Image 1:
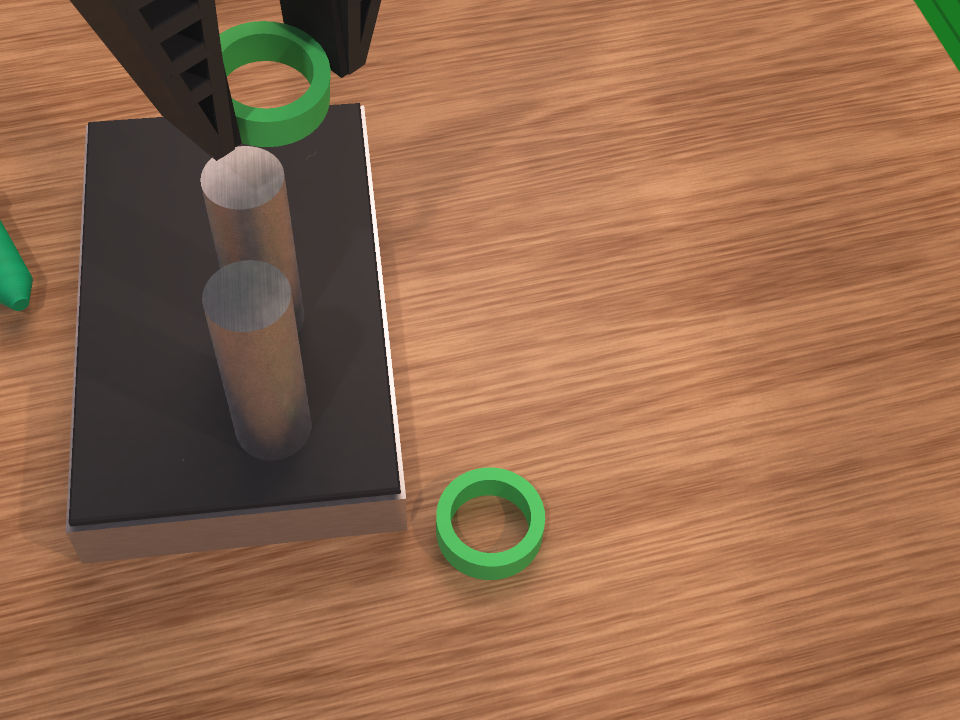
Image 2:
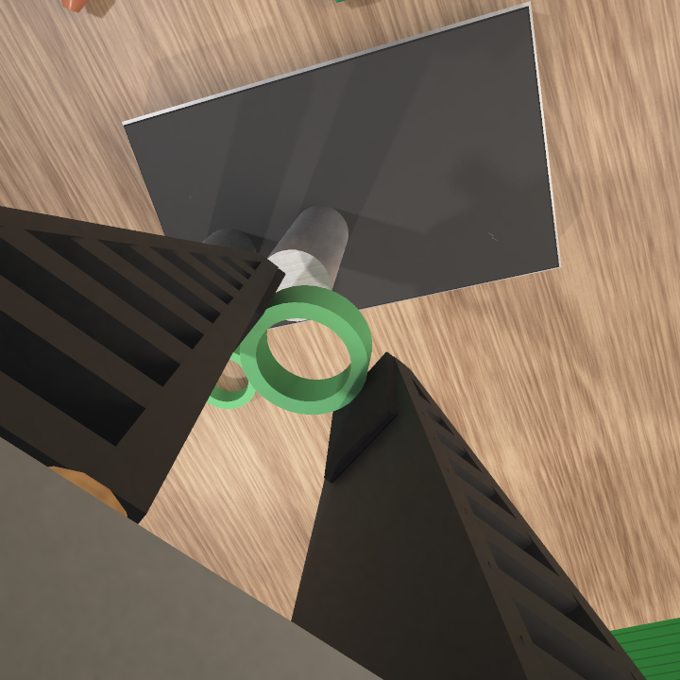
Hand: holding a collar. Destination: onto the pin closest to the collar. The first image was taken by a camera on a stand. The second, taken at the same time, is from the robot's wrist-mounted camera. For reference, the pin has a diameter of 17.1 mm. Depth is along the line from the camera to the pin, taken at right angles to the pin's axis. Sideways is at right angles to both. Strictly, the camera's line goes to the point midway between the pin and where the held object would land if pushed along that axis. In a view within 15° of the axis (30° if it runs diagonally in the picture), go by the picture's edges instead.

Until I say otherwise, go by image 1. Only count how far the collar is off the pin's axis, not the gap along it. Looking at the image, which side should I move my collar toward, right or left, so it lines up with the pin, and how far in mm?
Left, 7.3 mm
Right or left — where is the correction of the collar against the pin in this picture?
Left
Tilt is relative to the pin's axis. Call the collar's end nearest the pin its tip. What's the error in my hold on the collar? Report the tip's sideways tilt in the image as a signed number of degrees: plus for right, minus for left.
-3.7°
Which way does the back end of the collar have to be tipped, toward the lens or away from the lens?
Away from the lens
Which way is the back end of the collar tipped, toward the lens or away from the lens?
Toward the lens
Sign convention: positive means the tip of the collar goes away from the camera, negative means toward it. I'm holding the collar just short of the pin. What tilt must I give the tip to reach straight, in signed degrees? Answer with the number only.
-5.4
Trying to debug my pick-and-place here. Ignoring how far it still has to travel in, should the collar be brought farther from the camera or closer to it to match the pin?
Closer
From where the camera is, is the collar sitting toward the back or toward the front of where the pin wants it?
back
